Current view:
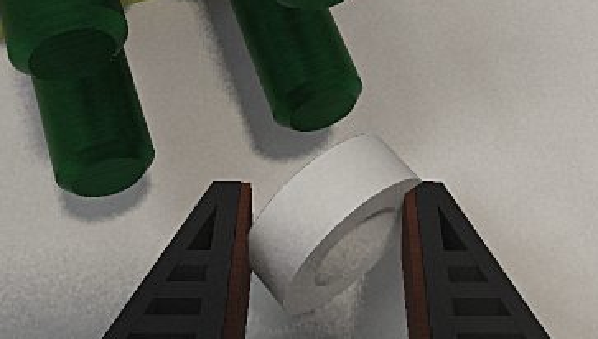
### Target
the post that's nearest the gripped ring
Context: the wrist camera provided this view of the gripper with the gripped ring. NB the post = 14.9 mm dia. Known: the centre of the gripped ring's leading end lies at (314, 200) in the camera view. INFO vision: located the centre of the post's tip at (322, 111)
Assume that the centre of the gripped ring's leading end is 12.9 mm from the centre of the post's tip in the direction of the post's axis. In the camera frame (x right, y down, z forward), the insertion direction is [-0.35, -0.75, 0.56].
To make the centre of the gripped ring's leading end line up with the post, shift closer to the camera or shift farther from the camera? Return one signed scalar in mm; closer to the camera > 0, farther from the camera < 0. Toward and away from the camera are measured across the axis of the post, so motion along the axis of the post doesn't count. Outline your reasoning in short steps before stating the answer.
Leading end at (314, 200), post at (322, 111)
Gap along the axis ≈ 12.9 mm
Pushed straight on, it lands at (286, 127)
Its miss has a component of 0.4 px farther from the camera
Scale that way ≈ 2.97 px/mm
Offset = 0.4 / 2.97 = 0.1 mm
Final answer: 0.1
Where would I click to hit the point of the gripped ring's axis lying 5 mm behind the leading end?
(336, 224)
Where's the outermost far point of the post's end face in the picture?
(328, 126)
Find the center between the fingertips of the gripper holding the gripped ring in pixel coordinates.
(327, 217)
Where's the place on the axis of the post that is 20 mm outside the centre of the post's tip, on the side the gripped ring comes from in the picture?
(369, 226)
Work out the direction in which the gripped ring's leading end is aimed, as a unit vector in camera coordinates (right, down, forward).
[-0.64, -0.61, 0.47]
